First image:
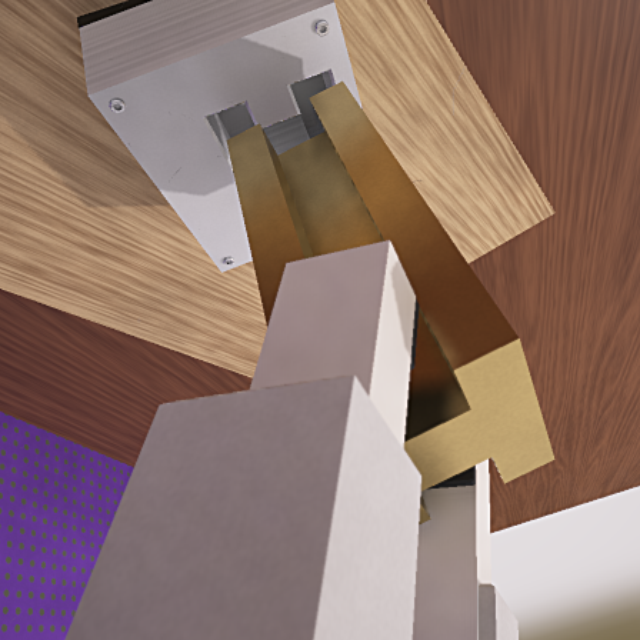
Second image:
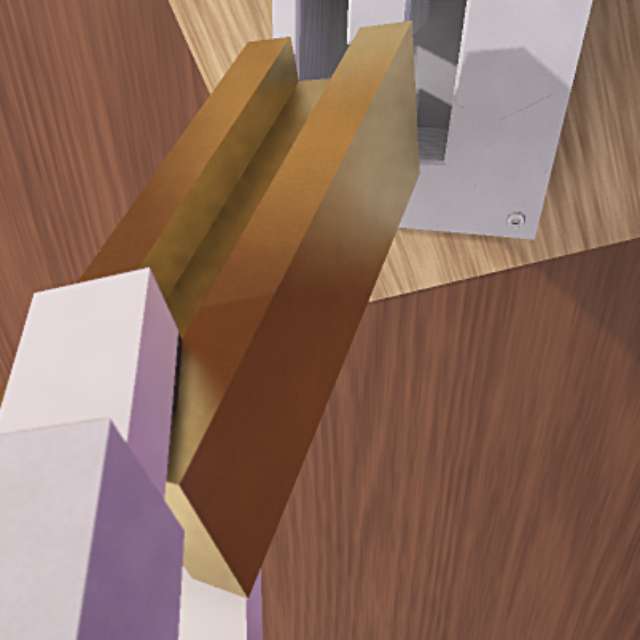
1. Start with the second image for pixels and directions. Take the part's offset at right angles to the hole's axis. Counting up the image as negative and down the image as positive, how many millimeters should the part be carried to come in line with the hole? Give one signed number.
-3.2 mm
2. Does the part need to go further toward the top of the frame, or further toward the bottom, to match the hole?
Further toward the top
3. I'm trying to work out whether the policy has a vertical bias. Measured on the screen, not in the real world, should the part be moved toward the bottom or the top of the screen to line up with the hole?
Top
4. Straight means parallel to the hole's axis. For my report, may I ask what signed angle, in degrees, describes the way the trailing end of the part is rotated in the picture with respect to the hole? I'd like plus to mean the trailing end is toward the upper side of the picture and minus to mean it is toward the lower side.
-16°
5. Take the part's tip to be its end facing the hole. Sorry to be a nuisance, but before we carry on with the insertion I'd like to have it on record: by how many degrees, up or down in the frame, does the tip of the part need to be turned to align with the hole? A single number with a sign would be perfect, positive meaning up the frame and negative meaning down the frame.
-16°
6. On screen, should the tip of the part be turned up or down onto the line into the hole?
down
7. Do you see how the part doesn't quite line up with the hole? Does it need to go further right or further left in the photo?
It needs to go further right.
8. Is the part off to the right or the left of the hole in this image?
The left
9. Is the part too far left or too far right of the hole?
left
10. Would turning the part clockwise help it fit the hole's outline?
Yes.
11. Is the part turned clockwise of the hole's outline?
No.
